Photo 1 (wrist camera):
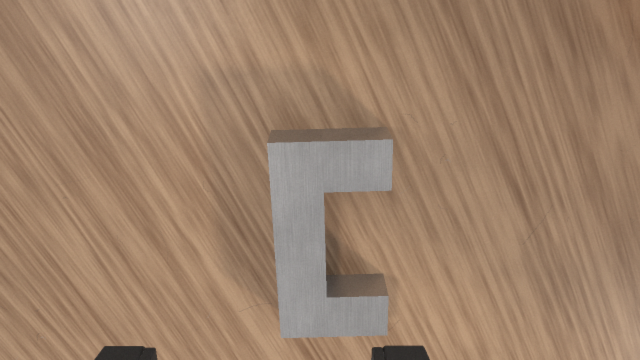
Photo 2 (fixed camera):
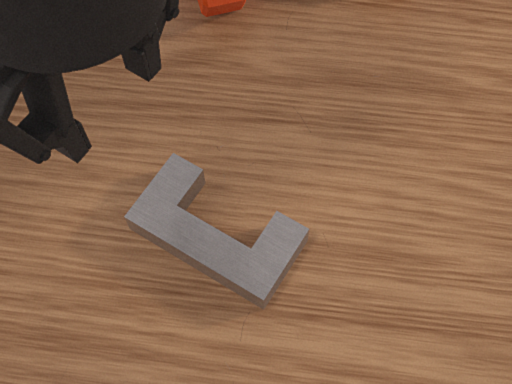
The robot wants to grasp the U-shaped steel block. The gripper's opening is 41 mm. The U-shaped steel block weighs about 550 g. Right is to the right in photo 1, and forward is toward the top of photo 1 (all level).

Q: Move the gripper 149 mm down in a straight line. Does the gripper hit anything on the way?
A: Yes
